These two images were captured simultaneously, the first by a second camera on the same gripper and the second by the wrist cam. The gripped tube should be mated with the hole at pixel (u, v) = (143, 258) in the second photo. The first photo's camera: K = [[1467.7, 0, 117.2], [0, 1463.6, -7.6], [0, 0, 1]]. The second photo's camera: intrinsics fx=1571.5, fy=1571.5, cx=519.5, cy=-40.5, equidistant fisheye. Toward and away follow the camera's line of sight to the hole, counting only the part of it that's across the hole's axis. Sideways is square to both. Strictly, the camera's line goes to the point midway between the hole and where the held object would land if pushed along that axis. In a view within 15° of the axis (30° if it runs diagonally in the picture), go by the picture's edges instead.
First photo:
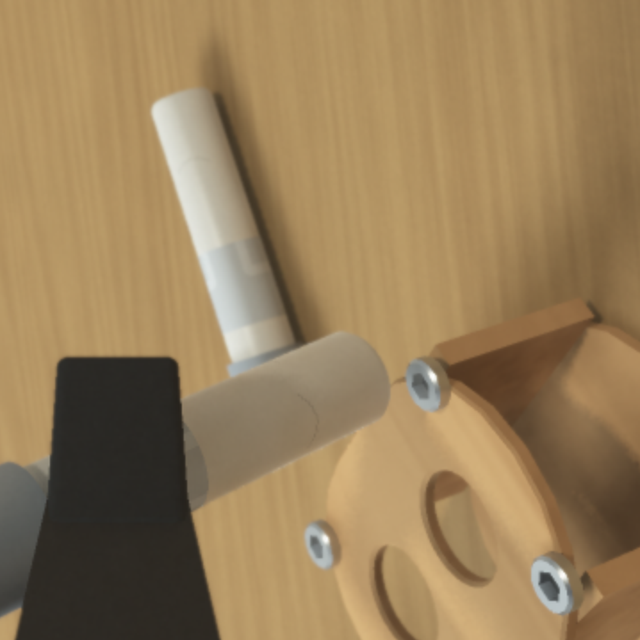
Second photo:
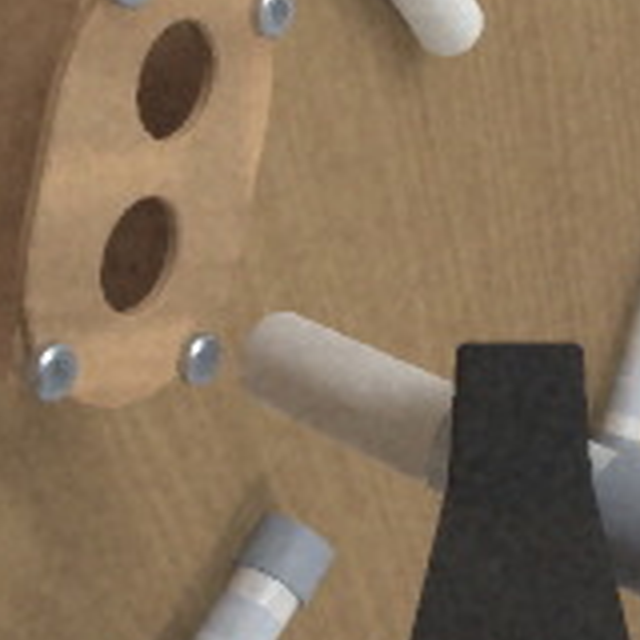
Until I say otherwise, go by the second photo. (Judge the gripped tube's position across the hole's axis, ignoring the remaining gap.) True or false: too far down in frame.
True
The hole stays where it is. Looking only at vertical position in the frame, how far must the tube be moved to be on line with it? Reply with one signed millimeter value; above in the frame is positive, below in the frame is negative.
+5.6 mm
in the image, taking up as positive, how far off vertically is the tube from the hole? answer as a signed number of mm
-5.6 mm
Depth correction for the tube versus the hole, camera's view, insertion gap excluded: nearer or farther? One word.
nearer
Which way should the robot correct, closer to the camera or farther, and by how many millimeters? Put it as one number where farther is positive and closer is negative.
-19.2 mm
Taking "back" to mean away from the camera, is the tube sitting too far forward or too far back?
too far back
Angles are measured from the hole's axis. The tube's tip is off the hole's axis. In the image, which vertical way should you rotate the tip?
Down
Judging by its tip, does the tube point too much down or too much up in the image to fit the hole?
up
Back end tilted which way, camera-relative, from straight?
Toward the camera.
